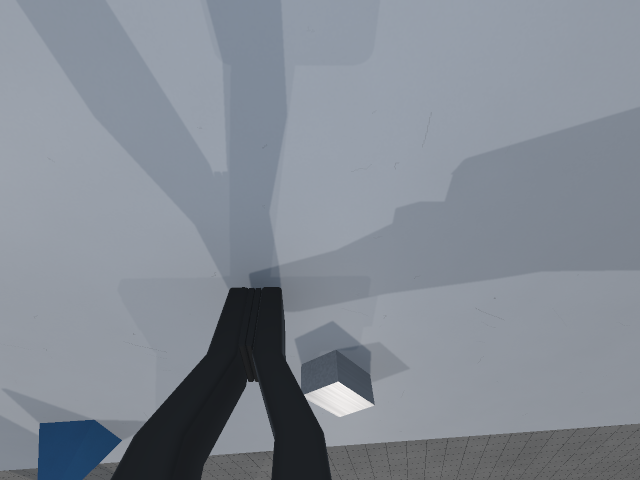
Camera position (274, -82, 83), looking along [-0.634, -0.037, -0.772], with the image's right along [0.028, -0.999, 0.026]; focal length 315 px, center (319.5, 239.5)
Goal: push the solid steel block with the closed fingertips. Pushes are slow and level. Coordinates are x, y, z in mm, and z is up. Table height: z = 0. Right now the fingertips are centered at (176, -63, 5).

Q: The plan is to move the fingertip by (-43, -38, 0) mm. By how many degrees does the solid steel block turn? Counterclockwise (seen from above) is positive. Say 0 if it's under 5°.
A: -41

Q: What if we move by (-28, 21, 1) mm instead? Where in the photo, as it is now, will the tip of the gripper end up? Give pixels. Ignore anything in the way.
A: (216, 349)

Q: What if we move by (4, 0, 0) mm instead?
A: (257, 300)

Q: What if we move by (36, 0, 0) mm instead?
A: (247, 234)
